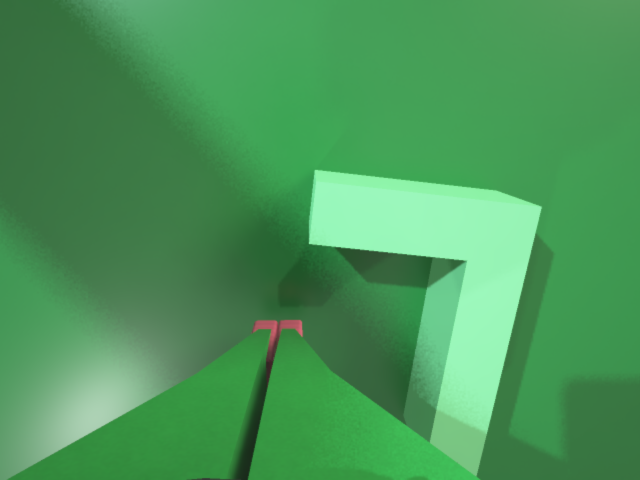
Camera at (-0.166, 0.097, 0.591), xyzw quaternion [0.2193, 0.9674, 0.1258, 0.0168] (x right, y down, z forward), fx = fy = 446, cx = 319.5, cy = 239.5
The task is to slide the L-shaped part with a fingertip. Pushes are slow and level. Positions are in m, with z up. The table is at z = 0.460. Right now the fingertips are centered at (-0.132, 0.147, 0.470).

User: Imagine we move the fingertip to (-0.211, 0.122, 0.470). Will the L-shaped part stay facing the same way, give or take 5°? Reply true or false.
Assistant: false
